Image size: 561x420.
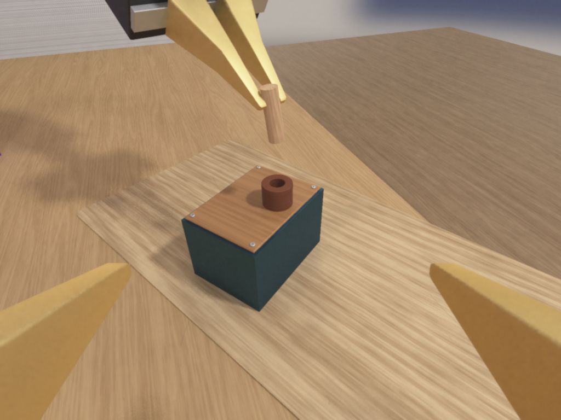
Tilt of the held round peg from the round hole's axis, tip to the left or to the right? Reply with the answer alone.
right

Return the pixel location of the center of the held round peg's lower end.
[276, 140]

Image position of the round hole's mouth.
[277, 182]

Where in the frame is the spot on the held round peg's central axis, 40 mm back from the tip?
[269, 93]

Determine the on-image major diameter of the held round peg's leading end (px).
17 px

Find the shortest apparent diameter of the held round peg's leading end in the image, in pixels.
8 px

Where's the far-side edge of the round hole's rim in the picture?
[277, 178]

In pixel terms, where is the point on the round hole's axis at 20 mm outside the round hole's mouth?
[276, 164]

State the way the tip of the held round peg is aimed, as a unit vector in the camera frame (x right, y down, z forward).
[0.13, 0.78, 0.62]

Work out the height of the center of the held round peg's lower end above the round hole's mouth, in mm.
43.9 mm

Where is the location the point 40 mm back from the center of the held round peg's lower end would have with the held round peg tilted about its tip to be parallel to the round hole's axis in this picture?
[275, 93]

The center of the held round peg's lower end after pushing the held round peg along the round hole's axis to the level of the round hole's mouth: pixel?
[277, 183]

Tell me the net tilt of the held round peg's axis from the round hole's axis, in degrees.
7 degrees
